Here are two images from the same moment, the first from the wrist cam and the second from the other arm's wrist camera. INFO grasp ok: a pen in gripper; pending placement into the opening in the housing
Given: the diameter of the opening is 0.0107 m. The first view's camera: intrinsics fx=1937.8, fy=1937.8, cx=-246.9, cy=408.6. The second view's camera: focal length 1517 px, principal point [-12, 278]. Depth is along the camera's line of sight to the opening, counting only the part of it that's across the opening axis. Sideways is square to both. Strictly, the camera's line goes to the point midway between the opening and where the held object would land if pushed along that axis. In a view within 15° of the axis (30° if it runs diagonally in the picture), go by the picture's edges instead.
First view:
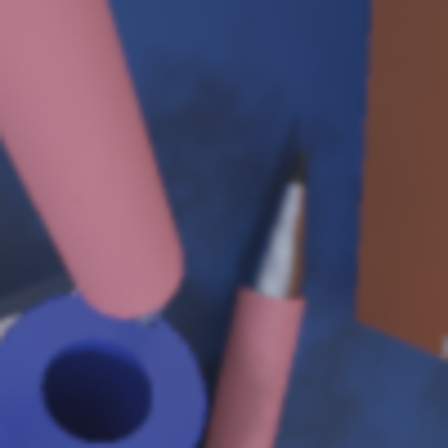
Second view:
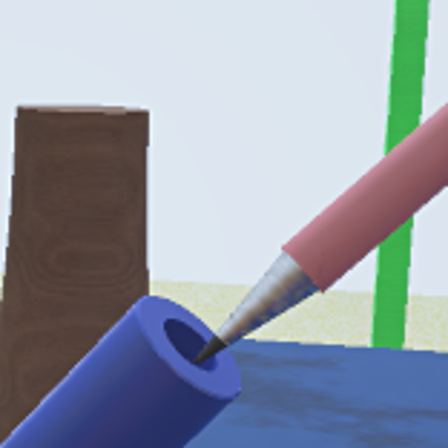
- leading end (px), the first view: [151, 322]
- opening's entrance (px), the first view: [97, 391]
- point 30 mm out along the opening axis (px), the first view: [178, 257]
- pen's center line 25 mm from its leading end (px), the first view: [122, 251]
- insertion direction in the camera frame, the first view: [-0.05, 0.35, 0.94]
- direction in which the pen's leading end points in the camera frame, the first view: [0.29, 0.20, 0.94]
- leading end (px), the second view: [195, 363]
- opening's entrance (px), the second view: [190, 344]
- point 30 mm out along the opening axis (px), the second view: [325, 210]
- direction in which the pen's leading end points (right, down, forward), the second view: [-0.74, 0.66, 0.11]
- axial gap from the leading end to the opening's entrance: 1.9 mm
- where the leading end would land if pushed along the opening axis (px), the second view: [187, 371]
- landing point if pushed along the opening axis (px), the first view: [146, 330]

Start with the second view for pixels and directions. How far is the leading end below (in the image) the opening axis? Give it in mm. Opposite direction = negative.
2.4

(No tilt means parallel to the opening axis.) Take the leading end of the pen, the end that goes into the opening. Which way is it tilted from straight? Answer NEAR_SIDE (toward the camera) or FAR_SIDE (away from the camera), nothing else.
NEAR_SIDE

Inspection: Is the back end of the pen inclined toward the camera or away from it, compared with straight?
The back end is inclined 21° away from the camera.

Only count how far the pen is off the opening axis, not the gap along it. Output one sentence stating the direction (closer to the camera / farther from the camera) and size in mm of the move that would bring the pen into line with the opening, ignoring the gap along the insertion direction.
Move it 7.9 mm farther from the camera.

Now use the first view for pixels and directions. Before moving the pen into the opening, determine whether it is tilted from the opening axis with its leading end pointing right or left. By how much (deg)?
12 degrees right

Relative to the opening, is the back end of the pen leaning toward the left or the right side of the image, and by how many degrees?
Toward the left side, 12 degrees
